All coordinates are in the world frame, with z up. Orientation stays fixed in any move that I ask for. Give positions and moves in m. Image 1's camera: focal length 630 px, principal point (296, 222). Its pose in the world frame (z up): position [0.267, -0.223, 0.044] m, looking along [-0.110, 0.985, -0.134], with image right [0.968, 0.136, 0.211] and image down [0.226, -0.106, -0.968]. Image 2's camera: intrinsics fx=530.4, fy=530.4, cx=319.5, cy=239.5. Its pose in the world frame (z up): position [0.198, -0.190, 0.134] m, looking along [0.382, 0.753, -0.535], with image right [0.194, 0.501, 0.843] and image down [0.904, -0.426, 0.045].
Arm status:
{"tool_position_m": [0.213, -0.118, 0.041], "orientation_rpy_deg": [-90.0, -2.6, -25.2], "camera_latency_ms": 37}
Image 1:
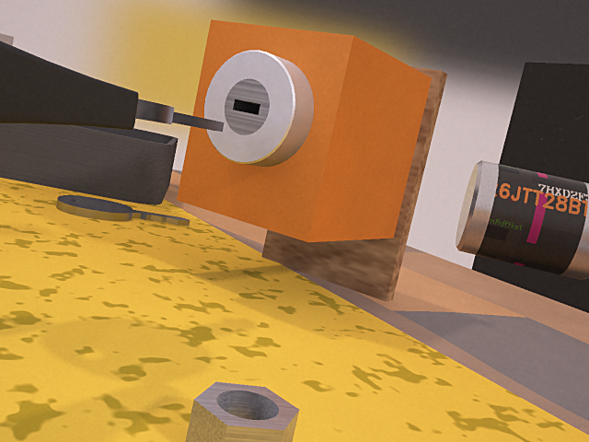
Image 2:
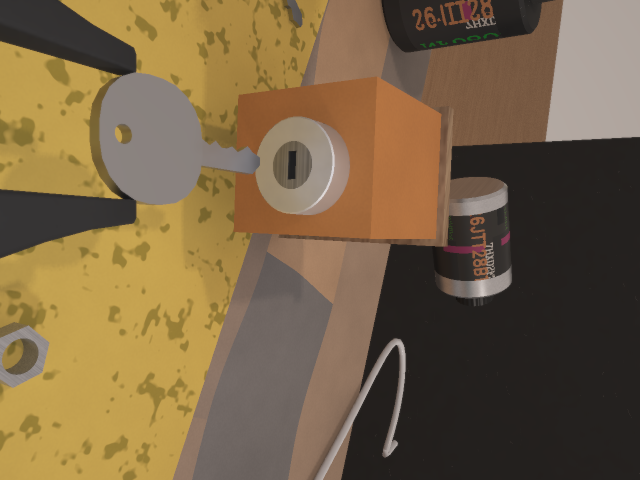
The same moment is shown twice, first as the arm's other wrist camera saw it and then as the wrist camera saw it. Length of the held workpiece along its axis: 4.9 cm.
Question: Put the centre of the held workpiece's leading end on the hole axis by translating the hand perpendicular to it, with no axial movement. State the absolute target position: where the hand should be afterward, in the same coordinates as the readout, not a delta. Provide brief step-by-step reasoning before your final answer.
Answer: Now at [0.213, -0.118, 0.041]
Move by [0.000, 0.000, 0.006]
x: 0.213 + 0.000 = 0.213
y: -0.118 + 0.000 = -0.118
z: 0.041 + 0.006 = 0.047
=> [0.213, -0.118, 0.047]
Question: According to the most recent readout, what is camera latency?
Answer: 37 ms
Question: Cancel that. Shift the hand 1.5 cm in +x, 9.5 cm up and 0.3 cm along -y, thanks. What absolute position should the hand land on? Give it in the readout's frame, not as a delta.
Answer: [0.228, -0.121, 0.136]
